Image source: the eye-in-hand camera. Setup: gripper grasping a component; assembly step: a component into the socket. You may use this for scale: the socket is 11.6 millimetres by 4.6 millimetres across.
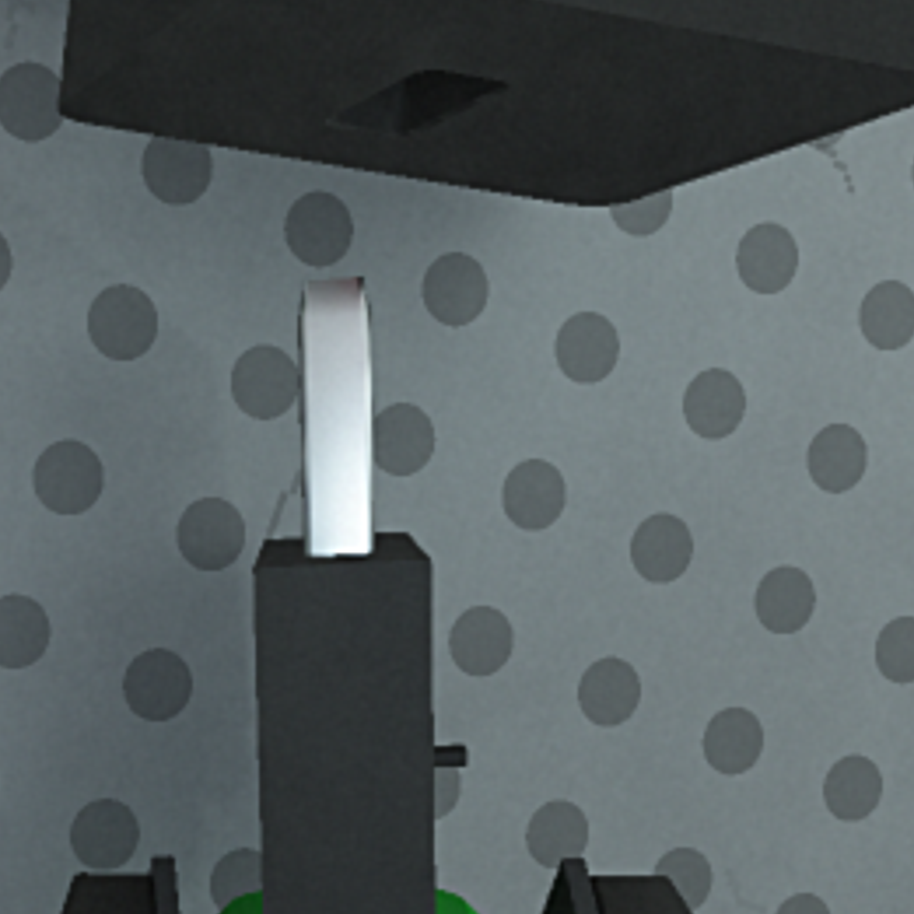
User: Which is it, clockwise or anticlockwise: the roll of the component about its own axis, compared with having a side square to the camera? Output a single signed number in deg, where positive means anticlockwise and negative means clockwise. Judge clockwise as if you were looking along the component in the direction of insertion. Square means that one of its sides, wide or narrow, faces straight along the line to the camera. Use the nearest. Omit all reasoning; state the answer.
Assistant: -1
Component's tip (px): (332, 284)
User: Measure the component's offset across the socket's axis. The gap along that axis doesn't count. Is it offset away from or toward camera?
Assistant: Toward
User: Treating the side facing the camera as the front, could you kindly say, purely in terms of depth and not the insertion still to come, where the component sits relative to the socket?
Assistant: In front of it
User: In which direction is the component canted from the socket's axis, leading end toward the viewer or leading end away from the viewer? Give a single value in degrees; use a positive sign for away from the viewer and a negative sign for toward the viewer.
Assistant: -8
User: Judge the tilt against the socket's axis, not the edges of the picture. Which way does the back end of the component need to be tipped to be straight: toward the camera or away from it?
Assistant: The back end needs to be tipped toward the camera.
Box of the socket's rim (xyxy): [322, 69, 514, 138]
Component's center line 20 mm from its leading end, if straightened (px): (283, 681)
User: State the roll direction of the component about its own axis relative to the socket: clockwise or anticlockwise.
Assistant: Anticlockwise
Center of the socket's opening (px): (413, 105)
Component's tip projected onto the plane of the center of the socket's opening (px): (355, 96)
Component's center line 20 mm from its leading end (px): (340, 680)
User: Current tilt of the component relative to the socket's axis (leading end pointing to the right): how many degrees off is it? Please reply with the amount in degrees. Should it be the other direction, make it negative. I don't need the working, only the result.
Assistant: -8
